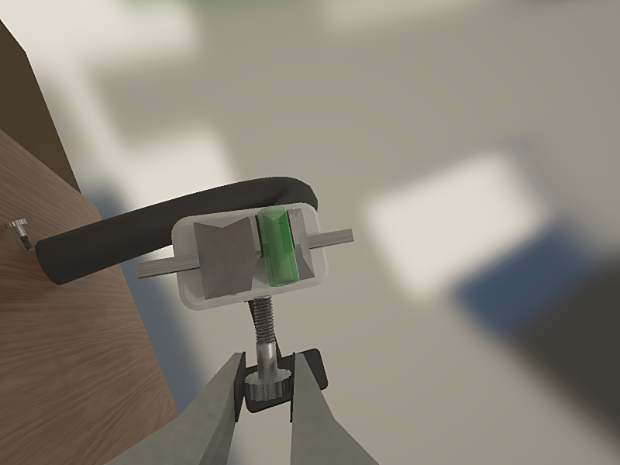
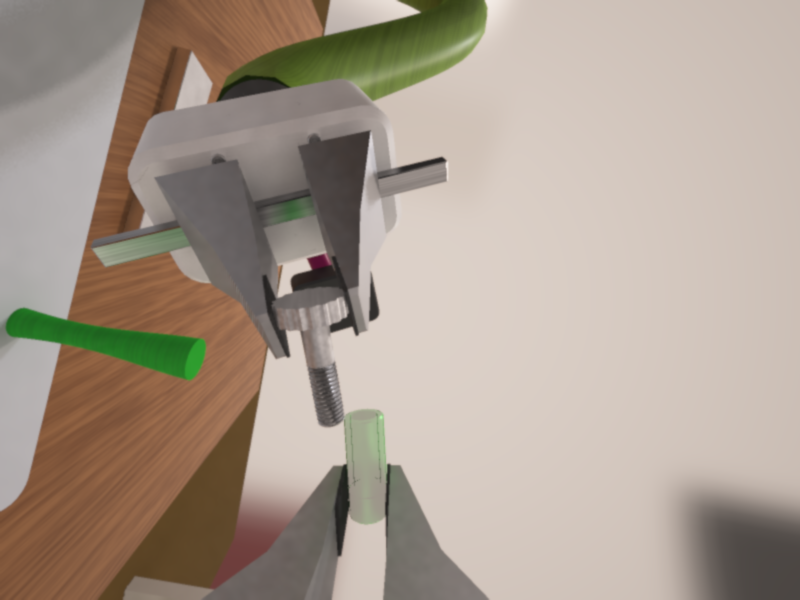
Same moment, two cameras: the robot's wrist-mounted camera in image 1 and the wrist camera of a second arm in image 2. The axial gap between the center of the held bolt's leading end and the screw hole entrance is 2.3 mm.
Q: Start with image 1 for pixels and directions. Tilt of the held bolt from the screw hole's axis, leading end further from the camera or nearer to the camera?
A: Nearer
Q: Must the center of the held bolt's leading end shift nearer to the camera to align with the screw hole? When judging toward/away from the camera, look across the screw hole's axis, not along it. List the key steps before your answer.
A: Image 1: leading end at (262, 296), screw hole at (284, 282)
Image 2: leading end at (331, 419), screw hole at (363, 415)
Let g be the gap along the axis, d the offset away from image 1's camera, and s the offset to the right in image 1
s ≈ -9.6 mm
In image 1 it looks 3.5 mm out along the axis: 0.98 g + 0.18 d + 0.01 s = 3.5
In image 2 it looks -0.5 mm out along the axis: 0.94 g - 0.34 d + 0.02 s = -0.5
Solving: g = 2.3 mm, d = 7.3 mm
So: Yes
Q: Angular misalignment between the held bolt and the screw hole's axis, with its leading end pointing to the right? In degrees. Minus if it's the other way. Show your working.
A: Leading end at (262, 296)
30 mm back along its center line: (267, 372)
If it were straight, that would be at (274, 373)
The difference has a component of 7.4 px to the left
At about 2.61 px/mm, that's 7.4 / 2.61 = 2.8 mm
Its rear end leans asin(2.8 / 30) = 5° that way, so its leading end points to the right
So: +5
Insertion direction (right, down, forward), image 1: [-0.21, -0.92, 0.32]
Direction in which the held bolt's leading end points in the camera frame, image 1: [-0.09, -0.99, 0.14]
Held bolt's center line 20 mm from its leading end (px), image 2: (319, 356)
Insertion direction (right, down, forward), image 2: [0.05, 1.00, 0.07]
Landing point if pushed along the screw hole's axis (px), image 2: (332, 427)
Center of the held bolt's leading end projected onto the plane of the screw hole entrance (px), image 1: (261, 290)
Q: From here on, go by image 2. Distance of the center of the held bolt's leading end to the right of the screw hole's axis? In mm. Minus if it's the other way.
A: -9.5
